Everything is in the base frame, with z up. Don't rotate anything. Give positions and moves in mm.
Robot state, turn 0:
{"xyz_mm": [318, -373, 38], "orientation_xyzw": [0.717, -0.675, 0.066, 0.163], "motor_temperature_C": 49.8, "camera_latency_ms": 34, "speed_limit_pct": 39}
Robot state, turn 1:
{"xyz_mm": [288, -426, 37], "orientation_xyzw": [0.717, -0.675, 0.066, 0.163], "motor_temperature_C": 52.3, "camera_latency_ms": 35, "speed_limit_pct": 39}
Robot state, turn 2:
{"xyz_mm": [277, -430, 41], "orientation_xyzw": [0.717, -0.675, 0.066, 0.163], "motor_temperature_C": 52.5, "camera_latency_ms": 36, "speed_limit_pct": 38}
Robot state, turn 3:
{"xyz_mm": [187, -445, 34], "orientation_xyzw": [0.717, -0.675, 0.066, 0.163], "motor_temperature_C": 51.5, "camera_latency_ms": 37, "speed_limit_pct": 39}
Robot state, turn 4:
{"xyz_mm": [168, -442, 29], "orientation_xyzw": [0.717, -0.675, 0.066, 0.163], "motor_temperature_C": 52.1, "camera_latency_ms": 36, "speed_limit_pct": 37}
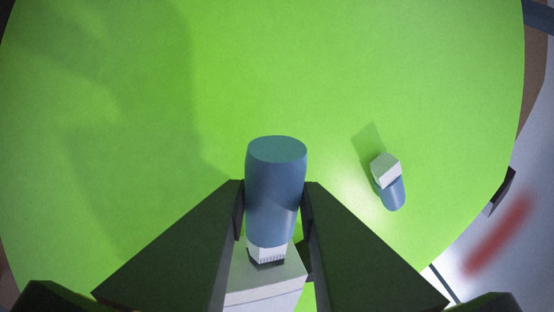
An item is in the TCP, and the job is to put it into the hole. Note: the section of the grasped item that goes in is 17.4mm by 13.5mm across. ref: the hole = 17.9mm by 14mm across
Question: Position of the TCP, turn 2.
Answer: [277, -430, 41]
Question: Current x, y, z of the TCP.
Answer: [168, -442, 29]
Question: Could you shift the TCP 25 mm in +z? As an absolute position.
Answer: [168, -442, 54]
